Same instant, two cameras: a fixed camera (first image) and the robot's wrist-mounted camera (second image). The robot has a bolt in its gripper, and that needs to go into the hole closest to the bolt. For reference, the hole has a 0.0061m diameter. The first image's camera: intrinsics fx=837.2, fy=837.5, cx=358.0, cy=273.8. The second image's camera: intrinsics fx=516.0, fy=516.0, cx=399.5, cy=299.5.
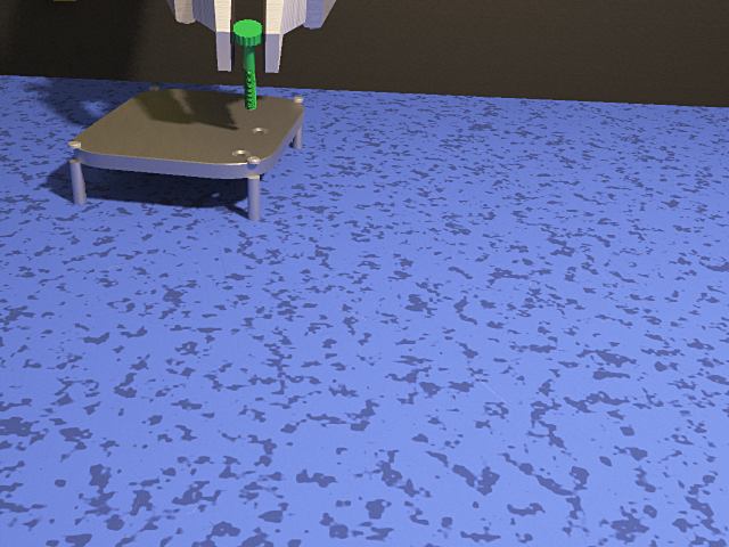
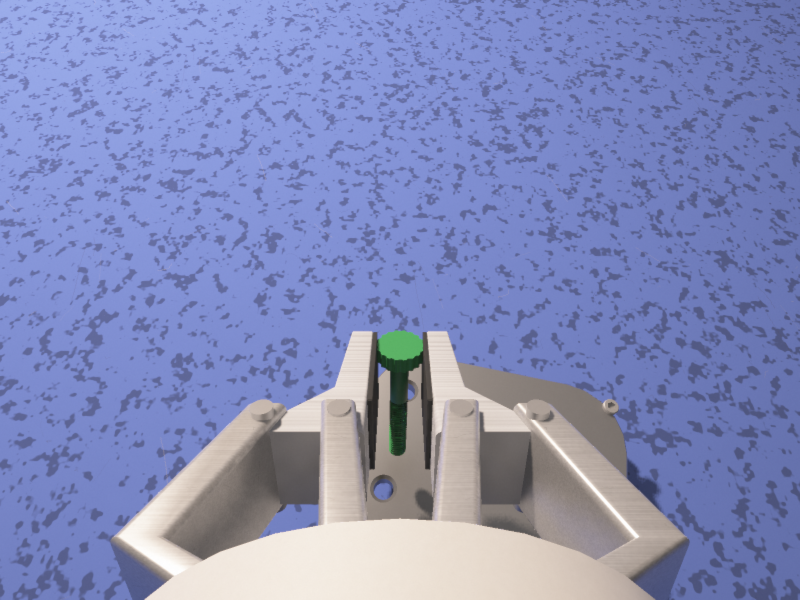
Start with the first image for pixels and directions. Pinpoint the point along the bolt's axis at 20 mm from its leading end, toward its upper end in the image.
(249, 67)
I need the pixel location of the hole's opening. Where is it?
(260, 130)
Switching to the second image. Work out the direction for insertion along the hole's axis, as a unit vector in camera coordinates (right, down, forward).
[-0.01, 0.54, 0.84]
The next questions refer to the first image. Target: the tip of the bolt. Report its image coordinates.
(250, 106)
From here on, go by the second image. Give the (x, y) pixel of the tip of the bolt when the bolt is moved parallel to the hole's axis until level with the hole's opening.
(397, 462)
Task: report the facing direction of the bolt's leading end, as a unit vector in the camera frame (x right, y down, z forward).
[-0.02, 0.83, 0.55]
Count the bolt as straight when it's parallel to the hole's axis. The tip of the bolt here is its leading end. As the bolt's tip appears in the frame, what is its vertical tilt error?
Tip tilted down
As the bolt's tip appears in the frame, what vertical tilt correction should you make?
Tip tilted up
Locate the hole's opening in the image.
(383, 488)
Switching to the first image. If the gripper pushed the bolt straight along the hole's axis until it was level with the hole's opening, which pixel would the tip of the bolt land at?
(250, 136)
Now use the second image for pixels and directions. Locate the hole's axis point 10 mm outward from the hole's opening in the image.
(382, 480)
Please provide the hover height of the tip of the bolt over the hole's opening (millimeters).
13 mm
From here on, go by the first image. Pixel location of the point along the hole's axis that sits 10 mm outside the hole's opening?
(260, 108)
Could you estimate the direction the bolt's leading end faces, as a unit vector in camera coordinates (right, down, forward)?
[-0.07, 0.63, 0.77]
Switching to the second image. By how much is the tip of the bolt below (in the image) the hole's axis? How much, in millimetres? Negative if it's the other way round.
-8
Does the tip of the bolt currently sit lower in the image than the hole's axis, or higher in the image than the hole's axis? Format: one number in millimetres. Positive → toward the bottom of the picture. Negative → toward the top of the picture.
-8
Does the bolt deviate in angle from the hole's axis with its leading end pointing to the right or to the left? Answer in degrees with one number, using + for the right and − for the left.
-1
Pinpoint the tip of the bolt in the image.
(397, 449)
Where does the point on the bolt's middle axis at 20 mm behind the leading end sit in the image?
(398, 399)
